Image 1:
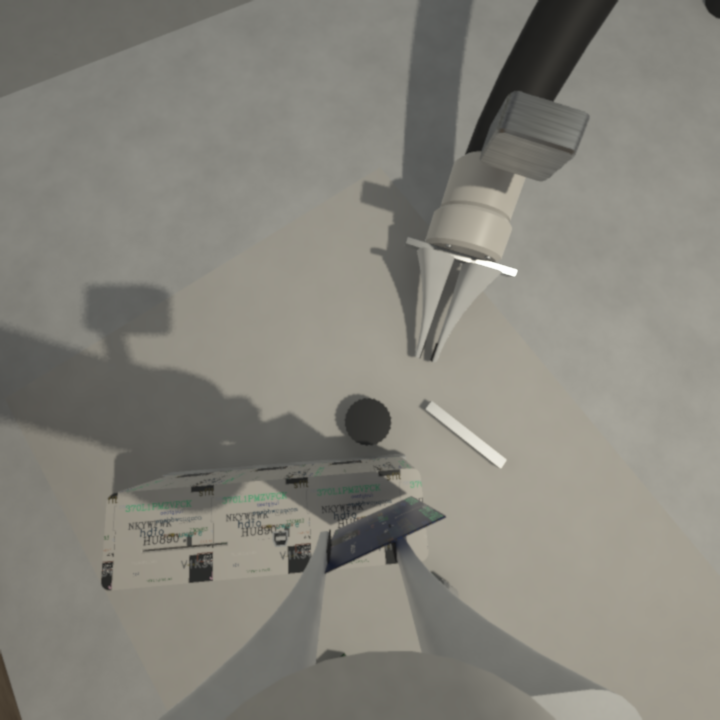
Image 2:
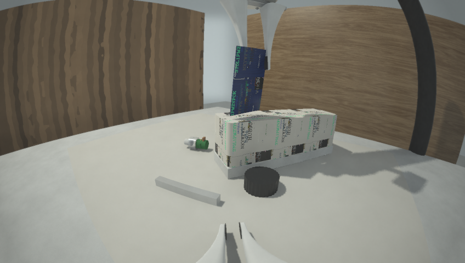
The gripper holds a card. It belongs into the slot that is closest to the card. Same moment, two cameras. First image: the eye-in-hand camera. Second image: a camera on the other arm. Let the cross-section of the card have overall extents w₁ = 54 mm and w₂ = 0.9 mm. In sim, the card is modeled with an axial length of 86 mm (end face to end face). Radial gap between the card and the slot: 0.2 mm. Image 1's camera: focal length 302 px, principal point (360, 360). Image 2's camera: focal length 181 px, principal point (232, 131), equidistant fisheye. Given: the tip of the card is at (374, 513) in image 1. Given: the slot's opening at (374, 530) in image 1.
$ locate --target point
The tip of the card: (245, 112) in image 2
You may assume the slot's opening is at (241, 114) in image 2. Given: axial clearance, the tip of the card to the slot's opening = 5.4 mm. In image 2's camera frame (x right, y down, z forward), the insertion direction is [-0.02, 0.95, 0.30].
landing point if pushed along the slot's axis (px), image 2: (245, 116)
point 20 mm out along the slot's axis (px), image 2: (242, 100)
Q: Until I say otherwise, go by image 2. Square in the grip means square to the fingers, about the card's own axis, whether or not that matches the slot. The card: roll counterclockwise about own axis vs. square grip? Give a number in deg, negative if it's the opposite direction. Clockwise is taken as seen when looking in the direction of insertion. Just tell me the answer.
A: 17
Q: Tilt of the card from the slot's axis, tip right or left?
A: left
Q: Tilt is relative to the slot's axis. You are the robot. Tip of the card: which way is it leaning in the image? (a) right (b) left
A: b
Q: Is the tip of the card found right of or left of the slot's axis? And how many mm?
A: right, 5.0 mm
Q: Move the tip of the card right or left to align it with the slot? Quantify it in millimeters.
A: left, 5.0 mm
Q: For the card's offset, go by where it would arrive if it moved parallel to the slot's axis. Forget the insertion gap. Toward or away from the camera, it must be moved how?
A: Away from the camera
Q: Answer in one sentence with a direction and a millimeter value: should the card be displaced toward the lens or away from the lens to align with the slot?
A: It should be displaced 11.1 mm away from the lens.
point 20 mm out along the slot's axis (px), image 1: (376, 542)
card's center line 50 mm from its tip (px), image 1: (378, 527)
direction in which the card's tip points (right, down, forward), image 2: [-0.09, 0.90, 0.43]
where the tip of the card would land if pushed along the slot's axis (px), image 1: (373, 510)
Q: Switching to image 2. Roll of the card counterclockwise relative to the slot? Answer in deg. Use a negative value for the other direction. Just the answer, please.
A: 18
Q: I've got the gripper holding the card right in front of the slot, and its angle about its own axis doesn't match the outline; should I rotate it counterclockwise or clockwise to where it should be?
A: Rotate it 18° clockwise.
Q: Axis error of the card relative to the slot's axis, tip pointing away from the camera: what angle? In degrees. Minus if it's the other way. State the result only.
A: 8
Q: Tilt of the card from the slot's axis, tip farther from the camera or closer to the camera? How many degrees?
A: farther, 8°
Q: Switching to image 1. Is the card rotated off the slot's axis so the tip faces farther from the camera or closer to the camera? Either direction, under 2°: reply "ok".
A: farther
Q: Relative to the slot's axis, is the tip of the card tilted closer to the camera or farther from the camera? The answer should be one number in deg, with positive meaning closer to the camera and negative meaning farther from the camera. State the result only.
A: -9
